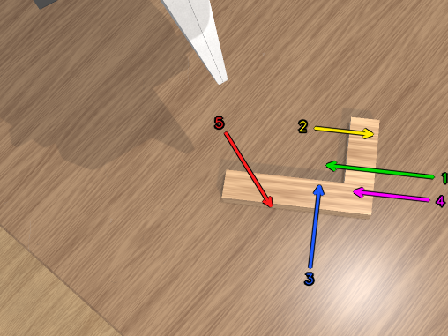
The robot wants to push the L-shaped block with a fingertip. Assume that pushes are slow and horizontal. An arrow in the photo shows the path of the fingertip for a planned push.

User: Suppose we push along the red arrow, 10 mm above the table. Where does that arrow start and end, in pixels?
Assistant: From (225, 133) to (270, 205)

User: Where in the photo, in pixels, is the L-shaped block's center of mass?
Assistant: (318, 181)

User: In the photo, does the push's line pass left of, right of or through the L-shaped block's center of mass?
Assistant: Left of it

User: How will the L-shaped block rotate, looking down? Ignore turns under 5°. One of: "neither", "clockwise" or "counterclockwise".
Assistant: counterclockwise
